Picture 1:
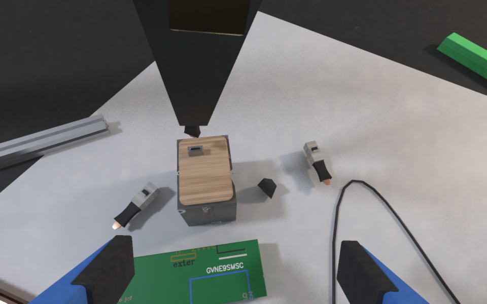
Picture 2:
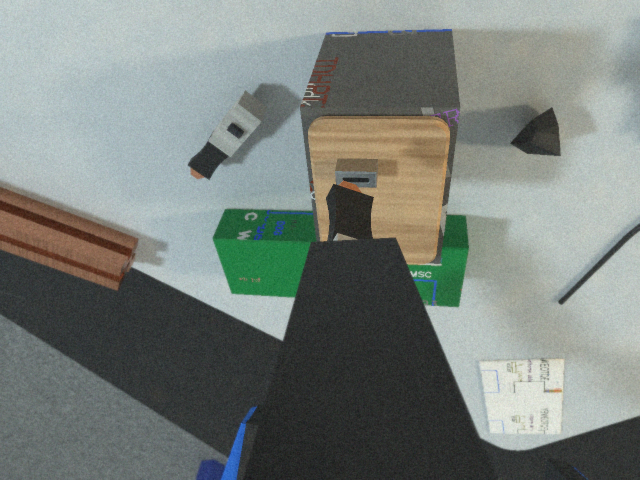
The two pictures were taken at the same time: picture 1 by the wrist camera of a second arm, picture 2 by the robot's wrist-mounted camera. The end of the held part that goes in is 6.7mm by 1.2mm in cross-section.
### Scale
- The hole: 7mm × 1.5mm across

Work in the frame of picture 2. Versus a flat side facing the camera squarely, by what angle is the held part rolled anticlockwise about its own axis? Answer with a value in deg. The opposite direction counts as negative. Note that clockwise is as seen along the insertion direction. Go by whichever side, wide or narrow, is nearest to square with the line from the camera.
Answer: -24

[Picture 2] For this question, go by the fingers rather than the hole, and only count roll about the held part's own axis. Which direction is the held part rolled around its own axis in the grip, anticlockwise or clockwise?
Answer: Clockwise

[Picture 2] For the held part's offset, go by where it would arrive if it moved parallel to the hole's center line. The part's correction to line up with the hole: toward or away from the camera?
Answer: Away

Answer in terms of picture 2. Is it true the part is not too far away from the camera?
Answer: Yes

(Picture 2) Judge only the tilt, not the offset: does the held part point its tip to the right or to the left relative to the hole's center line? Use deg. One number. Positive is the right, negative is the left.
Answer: -7

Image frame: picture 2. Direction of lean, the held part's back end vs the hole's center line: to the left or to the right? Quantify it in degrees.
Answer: 7° right

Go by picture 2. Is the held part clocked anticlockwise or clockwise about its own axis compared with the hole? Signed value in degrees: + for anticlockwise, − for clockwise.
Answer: -26
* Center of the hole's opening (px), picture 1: (195, 148)
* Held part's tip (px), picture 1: (192, 136)
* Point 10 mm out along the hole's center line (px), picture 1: (193, 141)
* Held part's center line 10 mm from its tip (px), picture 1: (192, 128)
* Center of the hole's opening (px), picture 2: (355, 180)
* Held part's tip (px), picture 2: (349, 183)
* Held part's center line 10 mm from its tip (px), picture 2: (349, 211)
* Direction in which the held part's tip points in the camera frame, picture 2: [0.04, -0.72, 0.69]
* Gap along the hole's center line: 7.7 mm
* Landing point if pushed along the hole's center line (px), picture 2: (352, 164)
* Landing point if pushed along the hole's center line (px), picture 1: (194, 142)
